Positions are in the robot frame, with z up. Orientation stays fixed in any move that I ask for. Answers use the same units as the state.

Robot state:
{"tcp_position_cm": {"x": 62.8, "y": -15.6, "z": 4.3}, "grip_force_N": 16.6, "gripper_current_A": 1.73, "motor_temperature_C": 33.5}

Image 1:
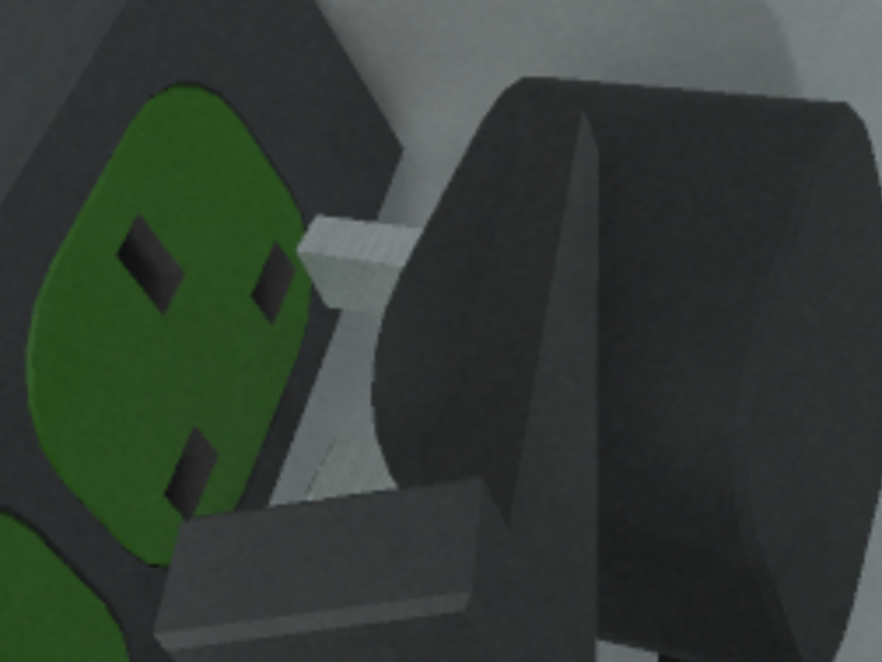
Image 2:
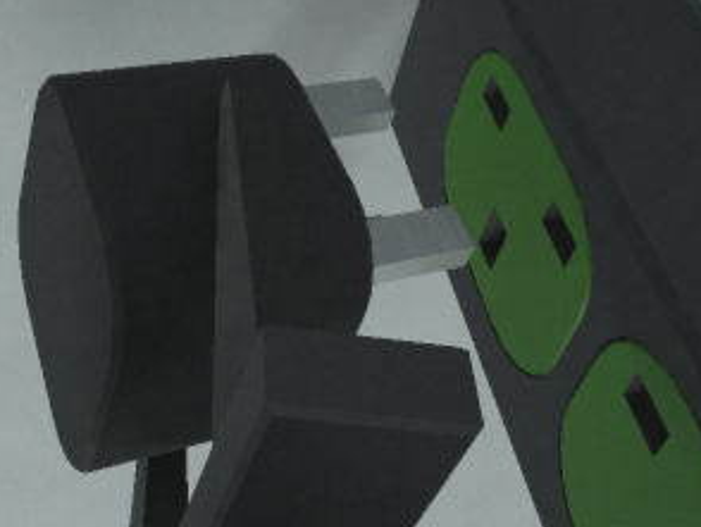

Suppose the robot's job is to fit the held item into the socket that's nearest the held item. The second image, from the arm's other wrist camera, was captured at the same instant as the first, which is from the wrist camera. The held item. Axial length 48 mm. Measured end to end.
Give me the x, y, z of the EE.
{"x": 62.8, "y": -15.6, "z": 4.3}
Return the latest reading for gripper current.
1.73 A
